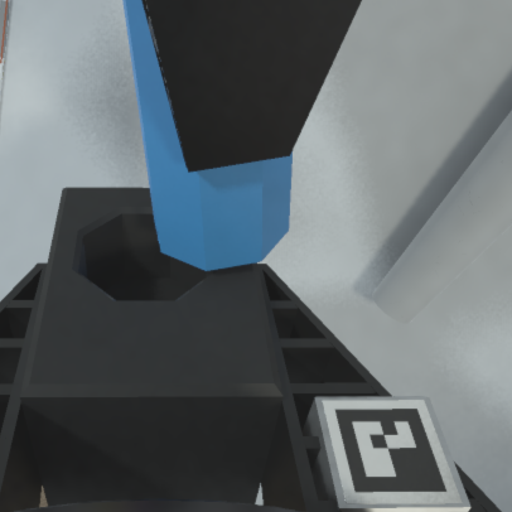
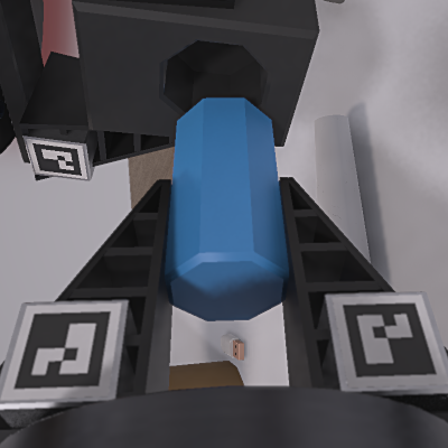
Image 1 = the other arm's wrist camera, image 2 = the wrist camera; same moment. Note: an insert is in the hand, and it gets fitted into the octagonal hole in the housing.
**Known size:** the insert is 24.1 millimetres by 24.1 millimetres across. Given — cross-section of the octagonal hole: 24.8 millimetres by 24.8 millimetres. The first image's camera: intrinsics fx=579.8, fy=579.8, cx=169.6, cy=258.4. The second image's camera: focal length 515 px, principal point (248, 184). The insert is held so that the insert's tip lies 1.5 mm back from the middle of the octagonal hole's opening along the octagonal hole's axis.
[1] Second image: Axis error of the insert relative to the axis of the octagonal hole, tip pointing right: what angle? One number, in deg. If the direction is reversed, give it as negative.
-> -1

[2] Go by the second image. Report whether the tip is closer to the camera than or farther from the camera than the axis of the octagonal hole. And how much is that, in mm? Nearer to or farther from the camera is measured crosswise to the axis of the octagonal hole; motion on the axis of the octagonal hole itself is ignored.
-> 14.4 mm farther

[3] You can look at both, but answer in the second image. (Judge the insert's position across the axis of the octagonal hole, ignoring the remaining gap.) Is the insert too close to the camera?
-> No.

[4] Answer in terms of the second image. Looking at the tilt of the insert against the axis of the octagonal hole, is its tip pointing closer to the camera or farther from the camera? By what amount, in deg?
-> 7° farther

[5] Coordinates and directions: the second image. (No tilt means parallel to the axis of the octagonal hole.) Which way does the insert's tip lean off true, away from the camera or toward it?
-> Away
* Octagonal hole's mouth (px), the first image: (146, 249)
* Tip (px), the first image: (219, 230)
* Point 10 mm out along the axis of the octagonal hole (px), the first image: (146, 206)
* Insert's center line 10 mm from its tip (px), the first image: (217, 186)
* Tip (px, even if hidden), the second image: (224, 132)
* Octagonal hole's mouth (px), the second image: (214, 86)
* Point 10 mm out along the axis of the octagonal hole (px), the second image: (213, 116)
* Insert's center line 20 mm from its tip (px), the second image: (225, 187)
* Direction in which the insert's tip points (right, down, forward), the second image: [-0.04, -0.72, 0.69]
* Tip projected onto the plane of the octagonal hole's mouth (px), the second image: (224, 128)
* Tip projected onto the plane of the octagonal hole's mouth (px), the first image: (219, 236)

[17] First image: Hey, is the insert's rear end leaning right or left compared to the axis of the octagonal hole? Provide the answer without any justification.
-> Left

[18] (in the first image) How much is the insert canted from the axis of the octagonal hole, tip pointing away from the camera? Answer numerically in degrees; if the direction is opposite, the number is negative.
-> 0

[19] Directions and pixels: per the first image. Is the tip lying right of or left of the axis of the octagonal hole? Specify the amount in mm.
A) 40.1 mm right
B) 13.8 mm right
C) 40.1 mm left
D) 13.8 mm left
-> B

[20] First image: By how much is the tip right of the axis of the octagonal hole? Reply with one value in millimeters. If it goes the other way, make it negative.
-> 13.8
